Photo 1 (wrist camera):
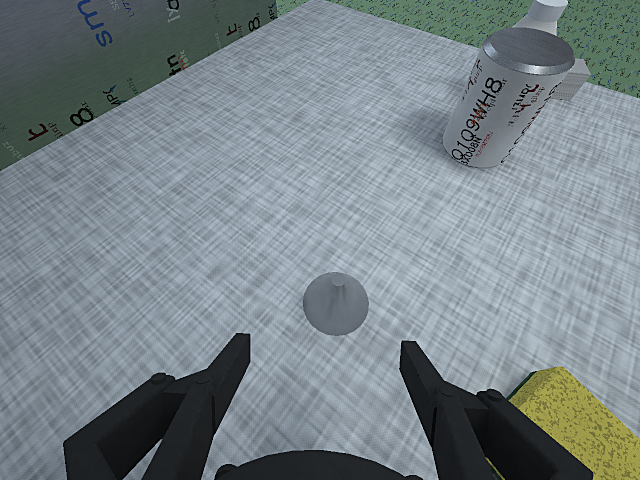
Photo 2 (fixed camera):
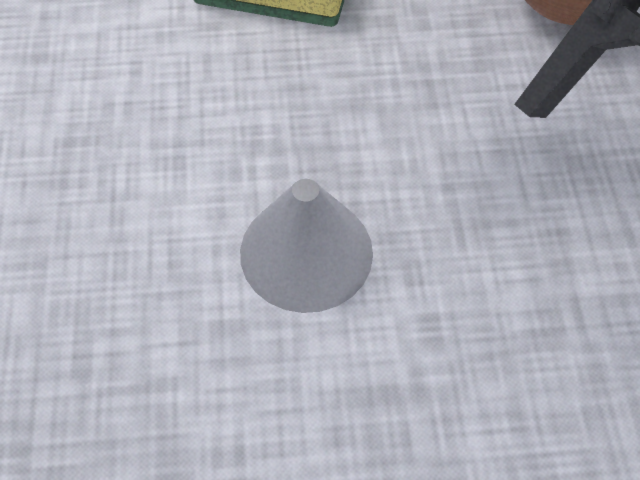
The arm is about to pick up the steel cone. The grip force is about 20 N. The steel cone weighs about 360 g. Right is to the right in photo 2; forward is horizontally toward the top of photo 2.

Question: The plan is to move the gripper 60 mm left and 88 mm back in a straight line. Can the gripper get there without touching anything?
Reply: Yes.
